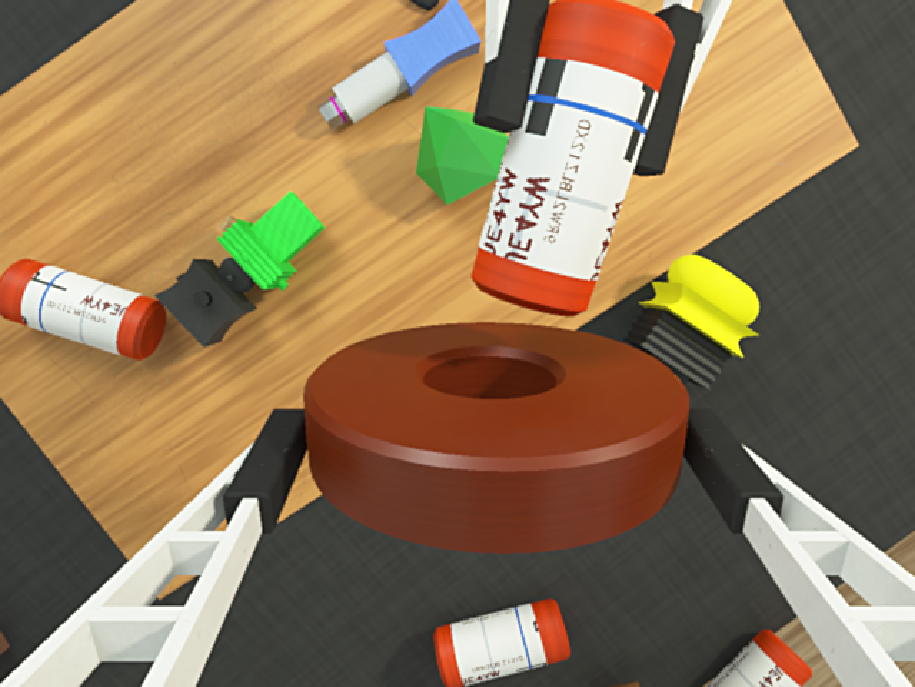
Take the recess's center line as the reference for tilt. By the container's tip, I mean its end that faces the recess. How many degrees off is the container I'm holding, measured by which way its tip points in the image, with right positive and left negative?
-15°

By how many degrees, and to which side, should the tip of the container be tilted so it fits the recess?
15° to the right

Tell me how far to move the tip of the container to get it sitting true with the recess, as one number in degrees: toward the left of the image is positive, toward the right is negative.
-15°

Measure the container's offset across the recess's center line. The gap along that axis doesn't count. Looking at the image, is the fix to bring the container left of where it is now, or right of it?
The fix is to bring it left.

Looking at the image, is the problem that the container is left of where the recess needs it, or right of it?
It's right of it.

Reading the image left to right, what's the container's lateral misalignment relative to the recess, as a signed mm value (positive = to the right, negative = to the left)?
+8 mm

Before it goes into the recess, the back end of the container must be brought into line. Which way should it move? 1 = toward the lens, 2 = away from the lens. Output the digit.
1

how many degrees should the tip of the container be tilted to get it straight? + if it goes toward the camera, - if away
-5°

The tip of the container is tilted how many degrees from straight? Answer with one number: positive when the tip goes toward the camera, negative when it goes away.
+5°

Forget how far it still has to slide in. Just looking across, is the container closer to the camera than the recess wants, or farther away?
farther away

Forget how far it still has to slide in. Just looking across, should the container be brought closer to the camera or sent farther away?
closer
